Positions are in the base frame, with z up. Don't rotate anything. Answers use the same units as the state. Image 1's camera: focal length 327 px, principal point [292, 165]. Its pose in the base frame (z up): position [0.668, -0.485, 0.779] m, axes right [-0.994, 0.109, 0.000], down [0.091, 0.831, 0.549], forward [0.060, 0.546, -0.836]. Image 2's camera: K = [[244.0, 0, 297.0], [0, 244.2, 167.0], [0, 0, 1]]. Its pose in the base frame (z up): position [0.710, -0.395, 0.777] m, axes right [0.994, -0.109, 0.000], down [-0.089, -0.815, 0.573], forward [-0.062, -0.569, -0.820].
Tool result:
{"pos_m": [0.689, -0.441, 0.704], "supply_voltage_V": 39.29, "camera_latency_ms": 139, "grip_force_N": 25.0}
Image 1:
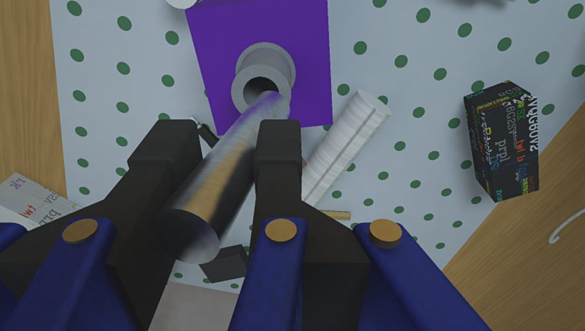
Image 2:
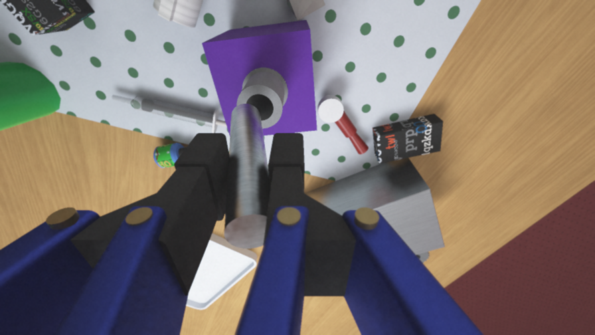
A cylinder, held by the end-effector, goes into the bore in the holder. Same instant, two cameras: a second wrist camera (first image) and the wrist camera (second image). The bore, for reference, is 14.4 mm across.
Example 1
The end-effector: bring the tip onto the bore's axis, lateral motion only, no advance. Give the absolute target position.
[0.694, -0.442, 0.704]
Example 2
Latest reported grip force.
25.0 N
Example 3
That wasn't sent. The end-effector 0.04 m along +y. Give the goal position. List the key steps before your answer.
Now at [0.689, -0.441, 0.704]
Move by [0.000, 0.040, 0.000]
x: 0.689 + 0.000 = 0.689
y: -0.441 + 0.040 = -0.401
z: 0.704 + 0.000 = 0.704
Answer: [0.689, -0.401, 0.704]
